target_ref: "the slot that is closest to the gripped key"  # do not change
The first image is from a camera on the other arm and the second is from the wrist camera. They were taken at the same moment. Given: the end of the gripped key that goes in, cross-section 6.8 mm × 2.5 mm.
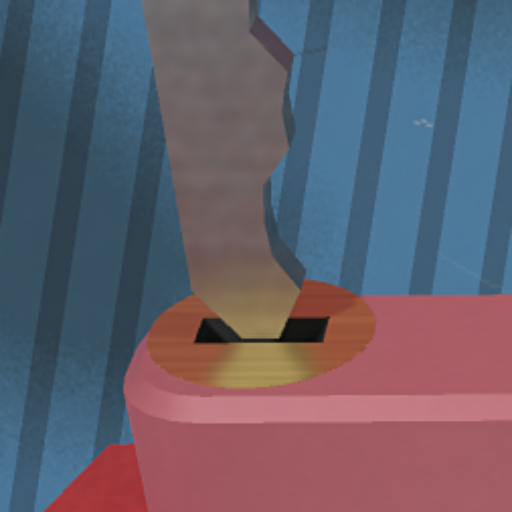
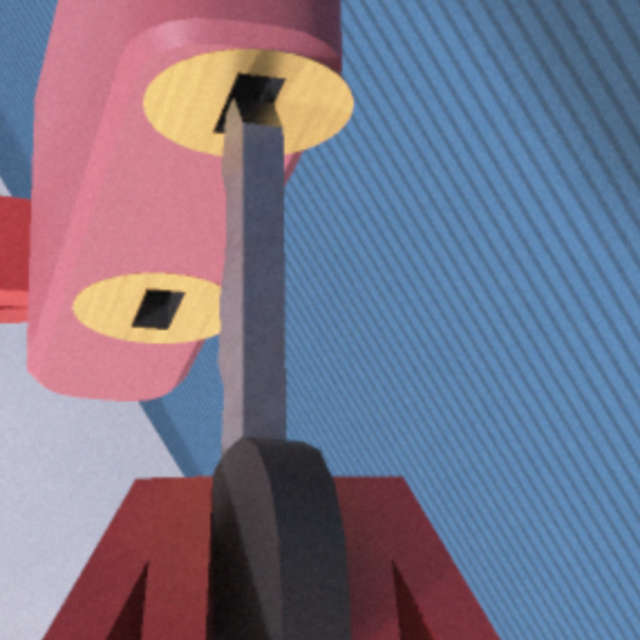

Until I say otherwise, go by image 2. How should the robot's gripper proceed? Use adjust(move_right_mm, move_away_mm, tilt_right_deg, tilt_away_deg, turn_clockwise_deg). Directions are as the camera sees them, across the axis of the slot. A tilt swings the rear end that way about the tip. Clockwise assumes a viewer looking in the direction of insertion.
adjust(-0.1, -0.1, 0, 0, 0)
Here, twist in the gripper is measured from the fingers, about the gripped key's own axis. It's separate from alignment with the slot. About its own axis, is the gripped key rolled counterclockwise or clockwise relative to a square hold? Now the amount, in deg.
Clockwise, 14°
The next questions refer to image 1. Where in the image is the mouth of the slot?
(262, 330)
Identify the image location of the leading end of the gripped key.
(264, 327)
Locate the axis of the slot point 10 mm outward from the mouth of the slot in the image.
(238, 167)
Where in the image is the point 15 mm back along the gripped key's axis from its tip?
(226, 73)
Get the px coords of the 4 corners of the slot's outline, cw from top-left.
(203, 318), (329, 317), (323, 343), (193, 344)
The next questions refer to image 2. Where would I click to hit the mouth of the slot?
(248, 105)
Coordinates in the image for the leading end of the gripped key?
(249, 108)
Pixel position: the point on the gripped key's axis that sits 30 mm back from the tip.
(251, 579)
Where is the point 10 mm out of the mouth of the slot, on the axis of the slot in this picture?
(248, 254)
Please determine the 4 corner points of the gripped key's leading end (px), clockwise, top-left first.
(233, 98), (273, 102), (265, 119), (226, 114)
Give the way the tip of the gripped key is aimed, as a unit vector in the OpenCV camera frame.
[-0.01, -0.96, 0.28]
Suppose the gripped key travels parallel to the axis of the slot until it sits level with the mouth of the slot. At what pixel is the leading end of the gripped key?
(249, 106)
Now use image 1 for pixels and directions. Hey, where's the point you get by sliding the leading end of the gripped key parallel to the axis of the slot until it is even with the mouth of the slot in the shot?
(264, 329)
